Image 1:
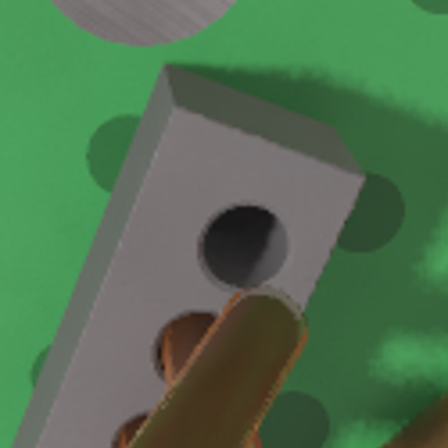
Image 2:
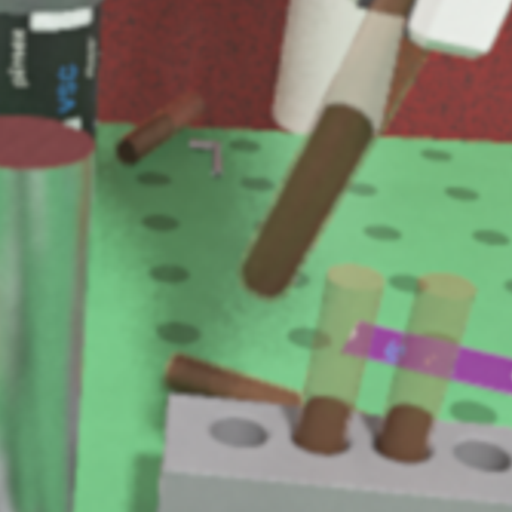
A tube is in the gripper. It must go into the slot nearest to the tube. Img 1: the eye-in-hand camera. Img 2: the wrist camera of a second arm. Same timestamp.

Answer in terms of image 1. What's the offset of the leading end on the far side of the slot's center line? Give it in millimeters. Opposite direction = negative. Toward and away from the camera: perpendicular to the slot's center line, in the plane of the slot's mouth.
-1
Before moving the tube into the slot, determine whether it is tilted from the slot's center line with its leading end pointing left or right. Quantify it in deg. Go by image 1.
23° right
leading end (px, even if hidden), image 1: (266, 323)
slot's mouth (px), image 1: (246, 248)
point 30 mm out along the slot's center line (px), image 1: (266, 312)
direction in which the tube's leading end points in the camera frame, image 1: [0.37, -0.52, 0.77]
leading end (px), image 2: (261, 282)
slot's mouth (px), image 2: (239, 429)
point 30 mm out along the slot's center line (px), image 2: (258, 310)
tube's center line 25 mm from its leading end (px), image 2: (312, 189)
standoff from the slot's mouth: 37 mm
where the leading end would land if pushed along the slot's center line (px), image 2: (237, 431)
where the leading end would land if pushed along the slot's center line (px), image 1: (241, 244)
